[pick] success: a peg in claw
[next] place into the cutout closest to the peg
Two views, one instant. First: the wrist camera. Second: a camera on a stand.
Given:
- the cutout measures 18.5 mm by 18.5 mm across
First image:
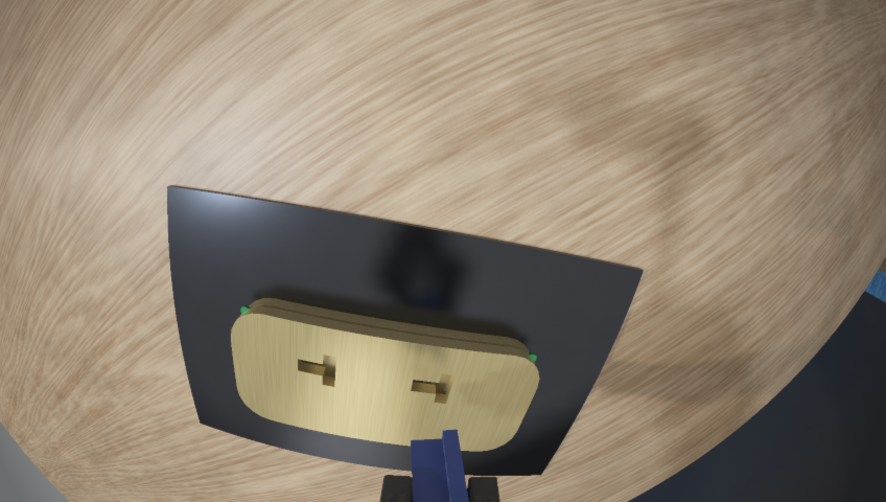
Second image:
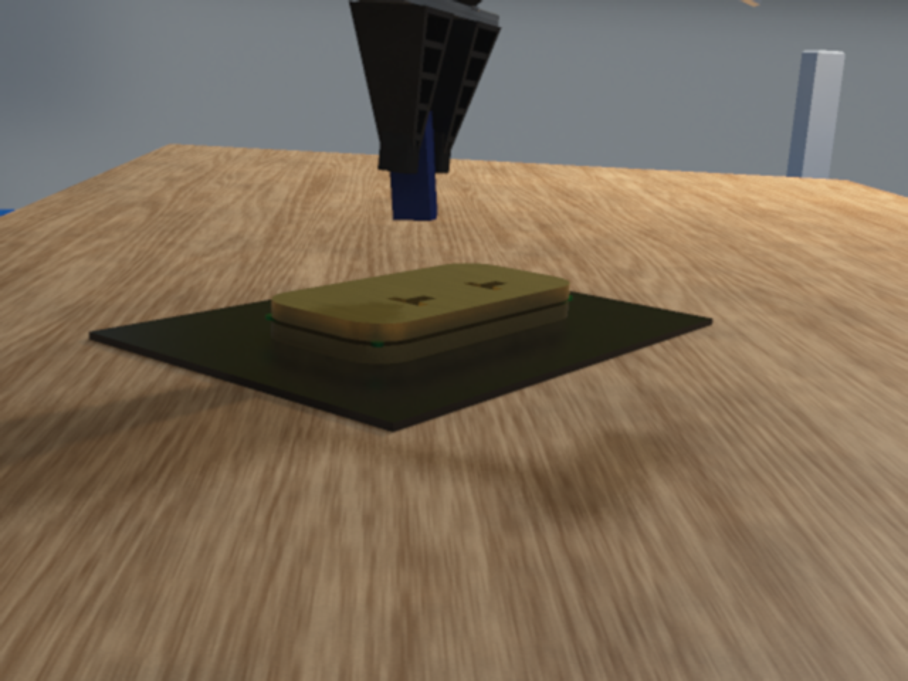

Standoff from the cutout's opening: 0.035 m
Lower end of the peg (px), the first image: (433, 443)
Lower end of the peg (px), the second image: (421, 218)

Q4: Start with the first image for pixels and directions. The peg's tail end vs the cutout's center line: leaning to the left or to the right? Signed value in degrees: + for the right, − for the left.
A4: 2.0

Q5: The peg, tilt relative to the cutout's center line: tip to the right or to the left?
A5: Left
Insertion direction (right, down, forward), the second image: [-0.06, 0.97, 0.24]

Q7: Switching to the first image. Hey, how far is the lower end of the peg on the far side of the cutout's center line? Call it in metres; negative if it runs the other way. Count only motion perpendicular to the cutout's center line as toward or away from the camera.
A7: 0.000
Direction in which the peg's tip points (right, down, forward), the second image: [0.06, 0.97, 0.23]
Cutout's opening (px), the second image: (416, 299)
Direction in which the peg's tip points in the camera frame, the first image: [-0.08, -0.42, 0.91]
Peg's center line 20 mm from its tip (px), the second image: (418, 170)

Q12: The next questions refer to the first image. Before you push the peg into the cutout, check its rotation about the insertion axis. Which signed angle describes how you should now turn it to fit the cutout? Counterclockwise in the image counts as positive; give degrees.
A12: -11.3°

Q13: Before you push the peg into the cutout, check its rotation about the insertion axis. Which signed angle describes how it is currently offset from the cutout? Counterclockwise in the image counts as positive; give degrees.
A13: +11.3°
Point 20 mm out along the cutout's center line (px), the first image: (432, 417)
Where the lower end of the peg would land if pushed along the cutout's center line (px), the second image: (417, 299)
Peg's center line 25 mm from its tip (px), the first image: (439, 498)
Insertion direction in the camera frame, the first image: [-0.04, -0.32, 0.95]

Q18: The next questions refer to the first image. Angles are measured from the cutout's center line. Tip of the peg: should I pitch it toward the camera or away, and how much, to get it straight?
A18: Away, 6.3°

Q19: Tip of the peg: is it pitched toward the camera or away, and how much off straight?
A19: Toward, 6.3°
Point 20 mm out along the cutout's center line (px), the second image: (419, 253)
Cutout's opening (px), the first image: (431, 387)
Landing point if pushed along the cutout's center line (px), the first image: (430, 387)

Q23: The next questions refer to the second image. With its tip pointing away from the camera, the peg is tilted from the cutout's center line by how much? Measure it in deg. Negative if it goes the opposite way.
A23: -0.8
